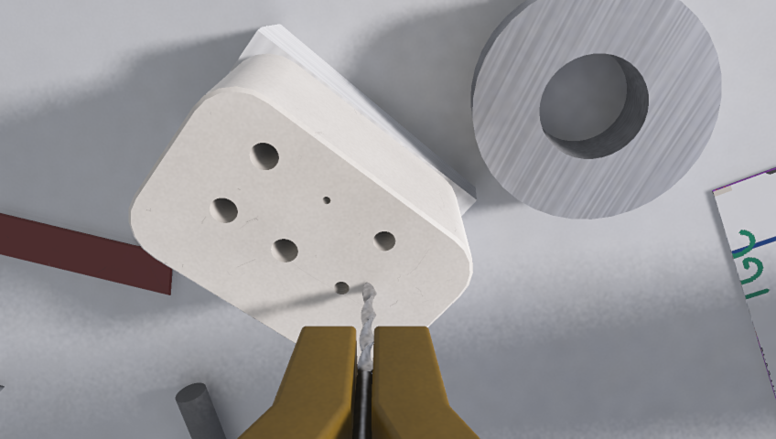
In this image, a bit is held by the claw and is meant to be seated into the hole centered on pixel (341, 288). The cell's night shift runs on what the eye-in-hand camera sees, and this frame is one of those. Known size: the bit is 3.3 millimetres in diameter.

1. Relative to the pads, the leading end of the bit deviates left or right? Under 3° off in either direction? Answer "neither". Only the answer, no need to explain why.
neither
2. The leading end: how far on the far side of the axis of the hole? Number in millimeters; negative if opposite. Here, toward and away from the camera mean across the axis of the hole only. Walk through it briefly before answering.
Leading end at (370, 287), hole at (341, 288)
Gap along the axis ≈ 0.2 mm
Pushed straight in, it lands at (370, 287)
Its miss has a component of 3.5 px to the near side
Scale that way ≈ 3.65 px/mm
Offset = 3.5 / 3.65 = 1.0 mm
So: -1.0
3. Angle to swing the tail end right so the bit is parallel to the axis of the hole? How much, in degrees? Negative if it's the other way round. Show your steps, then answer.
Leading end at (370, 287)
30 mm back along its center line: (365, 377)
If it were straight, that would be at (365, 377)
The difference has a component of 0.0 px right
At about 5.44 px/mm, that's 0.0 / 5.44 = 0.0 mm
Its tail end leans asin(0.0 / 30) = 0° that way
So: 0
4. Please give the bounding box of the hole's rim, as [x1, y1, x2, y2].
[333, 281, 349, 294]
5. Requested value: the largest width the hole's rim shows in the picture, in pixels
15 px
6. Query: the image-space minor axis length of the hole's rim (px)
13 px
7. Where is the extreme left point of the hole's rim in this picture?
(333, 287)
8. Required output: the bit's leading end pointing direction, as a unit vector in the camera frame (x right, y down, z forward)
[0.00, -0.45, 0.90]
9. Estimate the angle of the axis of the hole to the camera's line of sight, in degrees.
34°
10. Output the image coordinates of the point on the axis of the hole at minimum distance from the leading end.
(341, 288)
